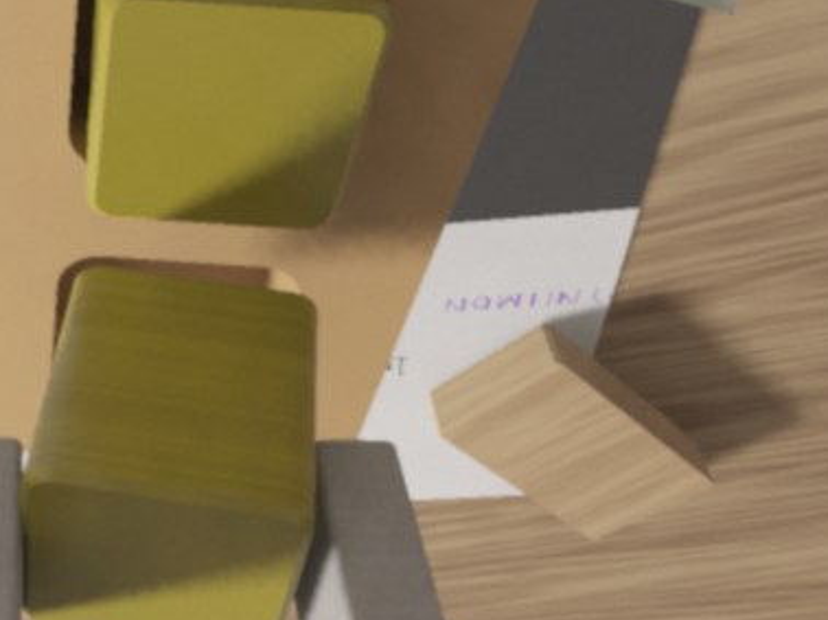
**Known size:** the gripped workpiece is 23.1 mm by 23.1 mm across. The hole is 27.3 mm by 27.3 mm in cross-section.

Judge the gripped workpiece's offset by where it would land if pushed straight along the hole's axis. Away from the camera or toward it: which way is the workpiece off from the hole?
toward
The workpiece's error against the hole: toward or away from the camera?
Toward
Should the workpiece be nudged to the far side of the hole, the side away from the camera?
Yes
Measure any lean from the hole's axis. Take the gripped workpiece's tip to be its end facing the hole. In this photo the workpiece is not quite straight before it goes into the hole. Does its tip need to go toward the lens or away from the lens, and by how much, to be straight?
Toward the lens, 3°
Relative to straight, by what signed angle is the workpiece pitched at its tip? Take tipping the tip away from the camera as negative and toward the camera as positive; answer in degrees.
-3°
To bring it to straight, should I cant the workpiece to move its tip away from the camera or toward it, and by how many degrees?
Tip toward the camera, 3°
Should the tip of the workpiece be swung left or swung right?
It should be swung left.
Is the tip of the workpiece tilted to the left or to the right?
The tip is tilted to the right.
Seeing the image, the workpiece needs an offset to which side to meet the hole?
The left
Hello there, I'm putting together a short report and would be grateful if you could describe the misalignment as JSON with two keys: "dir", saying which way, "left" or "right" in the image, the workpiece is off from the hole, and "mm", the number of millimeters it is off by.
{"dir": "right", "mm": 1.9}
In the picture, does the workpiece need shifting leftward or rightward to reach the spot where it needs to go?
It needs shifting leftward.
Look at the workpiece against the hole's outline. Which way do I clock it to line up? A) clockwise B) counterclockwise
A
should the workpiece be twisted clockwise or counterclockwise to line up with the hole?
clockwise
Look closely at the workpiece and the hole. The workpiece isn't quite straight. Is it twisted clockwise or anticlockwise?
anticlockwise
